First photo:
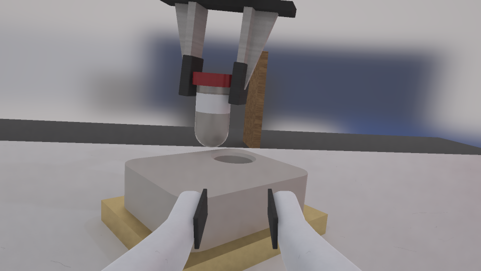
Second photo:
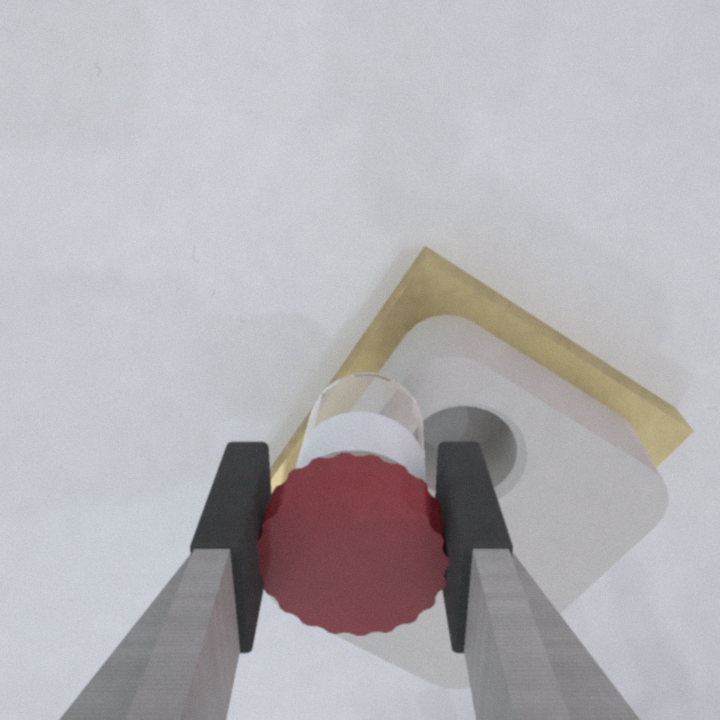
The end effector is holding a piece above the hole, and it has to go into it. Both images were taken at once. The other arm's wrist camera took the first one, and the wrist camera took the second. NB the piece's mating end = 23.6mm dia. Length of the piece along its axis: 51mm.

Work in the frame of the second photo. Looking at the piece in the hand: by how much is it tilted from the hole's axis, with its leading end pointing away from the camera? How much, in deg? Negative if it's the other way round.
0
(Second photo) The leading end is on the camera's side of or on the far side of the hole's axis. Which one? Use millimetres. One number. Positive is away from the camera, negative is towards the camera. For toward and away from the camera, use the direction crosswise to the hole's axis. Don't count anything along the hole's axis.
-15.8
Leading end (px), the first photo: [210, 146]
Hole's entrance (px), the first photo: [233, 157]
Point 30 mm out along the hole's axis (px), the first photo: [237, 110]
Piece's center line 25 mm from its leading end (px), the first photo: [212, 111]
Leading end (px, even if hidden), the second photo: [368, 402]
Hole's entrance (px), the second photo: [462, 457]
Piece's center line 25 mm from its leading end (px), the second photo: [361, 467]
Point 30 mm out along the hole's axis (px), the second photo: [475, 547]
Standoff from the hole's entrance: 1.3 mm
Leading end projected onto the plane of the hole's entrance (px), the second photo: [369, 399]
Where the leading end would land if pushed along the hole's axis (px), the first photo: [210, 148]
